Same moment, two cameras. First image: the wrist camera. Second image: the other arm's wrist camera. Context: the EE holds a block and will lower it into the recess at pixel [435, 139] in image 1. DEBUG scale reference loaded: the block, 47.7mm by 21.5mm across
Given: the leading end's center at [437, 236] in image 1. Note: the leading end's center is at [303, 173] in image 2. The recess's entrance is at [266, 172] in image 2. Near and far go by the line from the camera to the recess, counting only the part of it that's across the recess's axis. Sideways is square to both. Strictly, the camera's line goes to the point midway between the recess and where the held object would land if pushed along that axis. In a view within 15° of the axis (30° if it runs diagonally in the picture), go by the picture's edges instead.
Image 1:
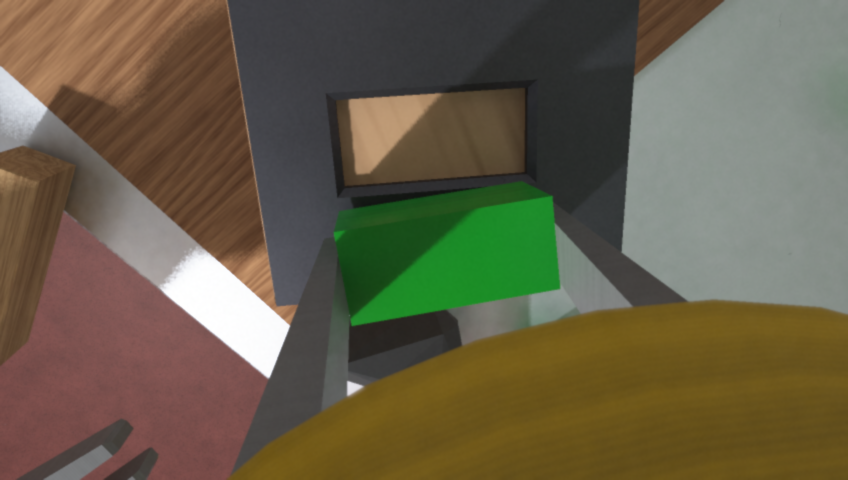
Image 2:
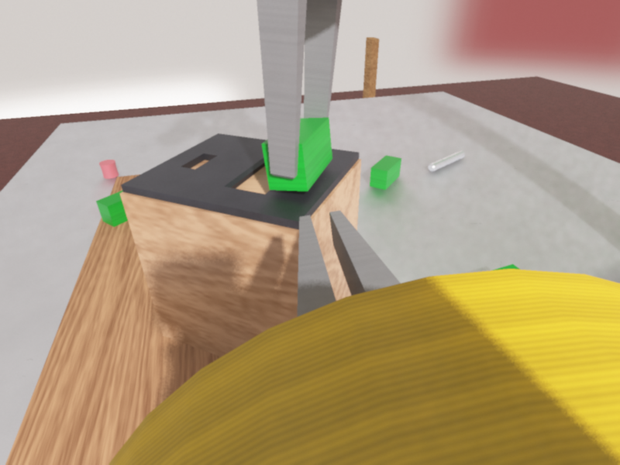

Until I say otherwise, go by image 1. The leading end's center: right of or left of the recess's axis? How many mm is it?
Left, 10.7 mm
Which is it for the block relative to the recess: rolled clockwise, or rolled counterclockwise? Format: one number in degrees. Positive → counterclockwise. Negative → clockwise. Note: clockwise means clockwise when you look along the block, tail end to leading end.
5
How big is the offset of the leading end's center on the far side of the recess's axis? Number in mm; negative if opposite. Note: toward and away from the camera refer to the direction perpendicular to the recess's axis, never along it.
22.0
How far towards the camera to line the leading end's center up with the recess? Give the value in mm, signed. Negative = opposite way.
22.0
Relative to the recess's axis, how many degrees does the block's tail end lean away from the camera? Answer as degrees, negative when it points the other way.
-5
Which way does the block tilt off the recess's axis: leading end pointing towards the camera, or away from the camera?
Away
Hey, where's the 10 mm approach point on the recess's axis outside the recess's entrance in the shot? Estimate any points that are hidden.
[440, 146]
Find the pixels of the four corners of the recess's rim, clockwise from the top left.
[334, 101], [529, 88], [529, 175], [344, 190]
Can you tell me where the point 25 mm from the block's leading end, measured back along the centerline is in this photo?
[450, 261]
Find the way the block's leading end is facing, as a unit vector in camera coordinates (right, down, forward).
[-0.10, -0.24, 0.97]
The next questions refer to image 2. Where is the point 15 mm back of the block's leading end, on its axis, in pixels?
[300, 147]
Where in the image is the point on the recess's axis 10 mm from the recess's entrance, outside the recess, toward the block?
[265, 156]
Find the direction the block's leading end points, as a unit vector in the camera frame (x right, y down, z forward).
[0.11, 0.86, 0.50]
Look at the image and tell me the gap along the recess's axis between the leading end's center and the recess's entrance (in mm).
3.7 mm
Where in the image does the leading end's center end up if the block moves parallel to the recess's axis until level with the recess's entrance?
[303, 179]
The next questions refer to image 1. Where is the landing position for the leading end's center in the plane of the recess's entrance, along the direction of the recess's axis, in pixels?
[435, 231]
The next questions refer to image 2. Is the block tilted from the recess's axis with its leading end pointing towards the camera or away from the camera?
Towards
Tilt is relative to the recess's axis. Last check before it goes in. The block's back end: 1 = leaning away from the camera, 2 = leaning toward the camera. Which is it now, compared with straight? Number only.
1
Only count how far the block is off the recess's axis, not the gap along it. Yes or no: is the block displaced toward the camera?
Yes
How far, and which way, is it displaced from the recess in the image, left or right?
21.1 mm right
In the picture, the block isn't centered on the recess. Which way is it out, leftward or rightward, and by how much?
Rightward, 21.1 mm
